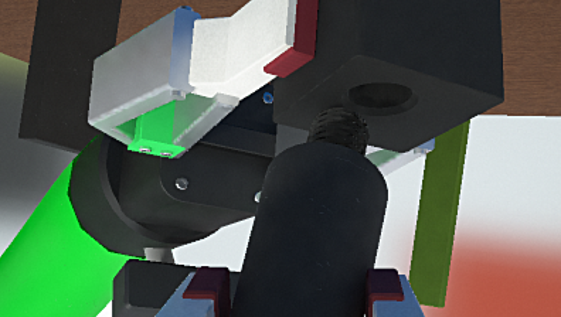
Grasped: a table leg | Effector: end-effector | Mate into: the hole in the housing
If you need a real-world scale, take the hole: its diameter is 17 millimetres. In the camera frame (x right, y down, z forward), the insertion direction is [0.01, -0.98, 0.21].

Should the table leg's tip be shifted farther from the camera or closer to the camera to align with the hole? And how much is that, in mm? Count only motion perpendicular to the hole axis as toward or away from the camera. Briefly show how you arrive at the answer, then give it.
Tip at (340, 129), hole at (379, 100)
Gap along the axis ≈ 5.7 mm
Pushed straight in, it lands at (340, 109)
Its miss has a component of 9.5 px farther from the camera
Scale that way ≈ 1.6 px/mm
Offset = 9.5 / 1.6 = 5.9 mm
Final answer: 5.9 mm closer
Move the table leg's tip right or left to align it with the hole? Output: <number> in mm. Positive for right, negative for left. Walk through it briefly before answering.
Tip at (340, 129), hole at (379, 100)
Gap along the axis ≈ 5.7 mm
Pushed straight in, it lands at (340, 109)
Its miss has a component of 39.1 px left
Scale that way ≈ 3.77 px/mm
Offset = 39.1 / 3.77 = 10.4 mm
Final answer: +10.4
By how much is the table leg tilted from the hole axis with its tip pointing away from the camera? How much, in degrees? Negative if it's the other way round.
+29
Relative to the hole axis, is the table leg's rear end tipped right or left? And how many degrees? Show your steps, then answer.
Tip at (340, 129)
50 mm back along its center line: (307, 269)
If it were straight, that would be at (338, 314)
The difference has a component of 26.5 px left
At about 4.18 px/mm, that's 26.5 / 4.18 = 6.3 mm
Its rear end leans asin(6.3 / 50) = 7° that way, so its tip points right
Final answer: 7 degrees left
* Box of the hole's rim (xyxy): [347, 85, 412, 113]
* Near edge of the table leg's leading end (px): (341, 108)
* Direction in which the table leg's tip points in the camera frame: [0.15, -0.75, 0.64]
